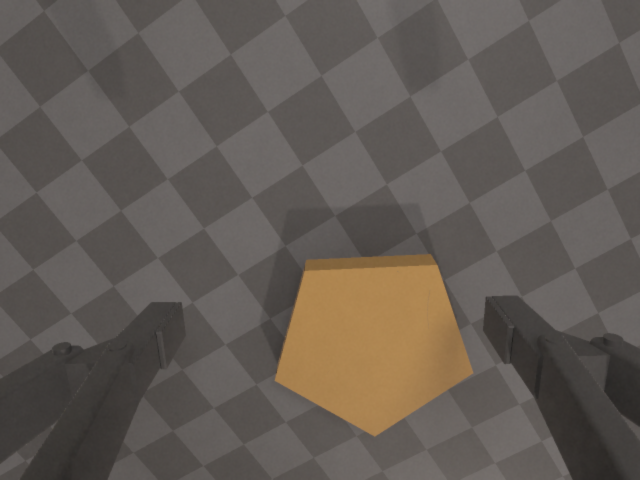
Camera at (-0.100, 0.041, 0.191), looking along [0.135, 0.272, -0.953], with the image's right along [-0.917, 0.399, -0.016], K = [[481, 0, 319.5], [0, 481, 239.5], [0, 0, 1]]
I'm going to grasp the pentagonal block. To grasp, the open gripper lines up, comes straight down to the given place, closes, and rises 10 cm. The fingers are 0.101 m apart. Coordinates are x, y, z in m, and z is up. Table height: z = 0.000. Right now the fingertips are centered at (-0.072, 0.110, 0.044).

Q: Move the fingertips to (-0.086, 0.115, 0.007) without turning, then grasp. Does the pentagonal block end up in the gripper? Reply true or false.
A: true

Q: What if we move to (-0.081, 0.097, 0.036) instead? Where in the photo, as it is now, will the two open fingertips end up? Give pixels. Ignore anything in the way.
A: (194, 268) and (488, 262)

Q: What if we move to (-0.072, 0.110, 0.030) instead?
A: (195, 300) and (471, 295)
